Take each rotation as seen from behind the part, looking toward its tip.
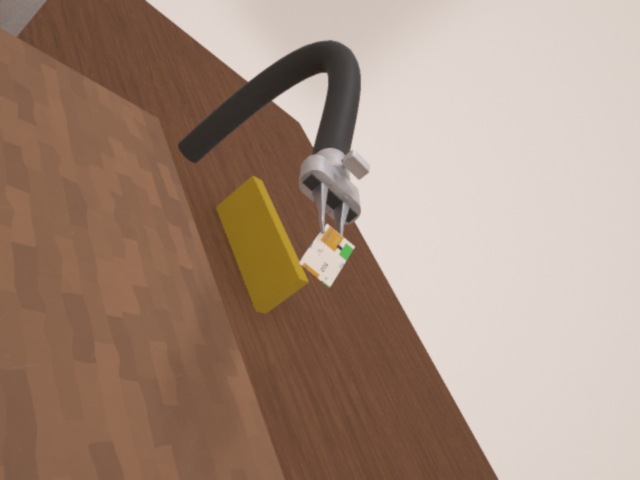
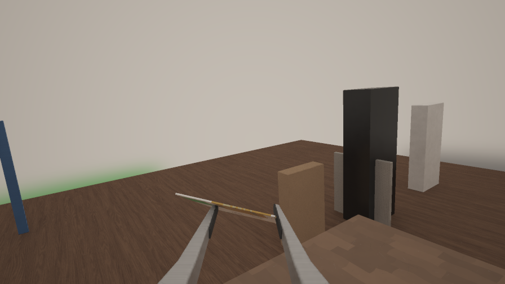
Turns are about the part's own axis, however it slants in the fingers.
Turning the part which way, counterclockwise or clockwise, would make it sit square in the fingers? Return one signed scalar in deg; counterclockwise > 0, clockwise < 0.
13
